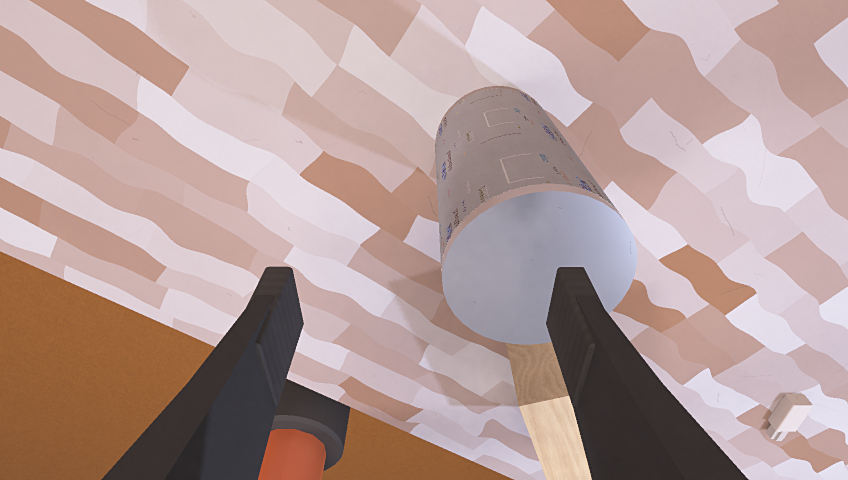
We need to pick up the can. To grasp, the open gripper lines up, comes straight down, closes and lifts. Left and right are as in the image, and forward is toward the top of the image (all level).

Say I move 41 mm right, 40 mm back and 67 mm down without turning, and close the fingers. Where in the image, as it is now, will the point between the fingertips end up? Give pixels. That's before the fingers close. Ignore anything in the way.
[517, 265]

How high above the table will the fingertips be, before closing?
85 mm

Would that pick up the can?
Yes
